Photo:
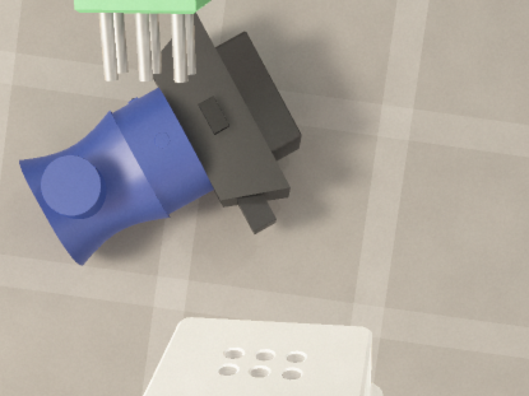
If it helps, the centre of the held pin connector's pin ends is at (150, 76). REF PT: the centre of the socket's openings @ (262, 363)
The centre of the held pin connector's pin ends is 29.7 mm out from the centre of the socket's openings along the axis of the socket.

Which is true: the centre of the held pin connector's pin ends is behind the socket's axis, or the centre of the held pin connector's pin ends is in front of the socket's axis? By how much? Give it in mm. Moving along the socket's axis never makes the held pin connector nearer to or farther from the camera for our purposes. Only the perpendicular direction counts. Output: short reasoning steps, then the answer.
Leading end at (150, 76), socket at (262, 363)
Gap along the axis ≈ 29.7 mm
Pushed straight in, it lands at (174, 336)
Its miss has a component of 32.3 px away from the viewer
Scale that way ≈ 4.51 px/mm
Offset = 32.3 / 4.51 = 7.2 mm
=> 7.2 mm behind
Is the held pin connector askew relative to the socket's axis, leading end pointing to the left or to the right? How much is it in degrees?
1° left
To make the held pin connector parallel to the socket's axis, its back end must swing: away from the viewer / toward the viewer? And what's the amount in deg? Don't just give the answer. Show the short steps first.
If it were straight, the held pin connector would be seen about 75° from end-on
It's seen about 78° from end-on
Its back end leans 78 - 75 = 3° away from the viewer, so its leading end points toward the viewer
=> 3° toward
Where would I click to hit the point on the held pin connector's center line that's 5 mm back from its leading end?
(147, 23)
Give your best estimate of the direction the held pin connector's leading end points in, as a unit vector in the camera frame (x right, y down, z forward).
[0.01, 0.87, 0.49]
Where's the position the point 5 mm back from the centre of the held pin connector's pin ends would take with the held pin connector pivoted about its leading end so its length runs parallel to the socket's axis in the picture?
(146, 23)
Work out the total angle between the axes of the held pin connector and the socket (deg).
3
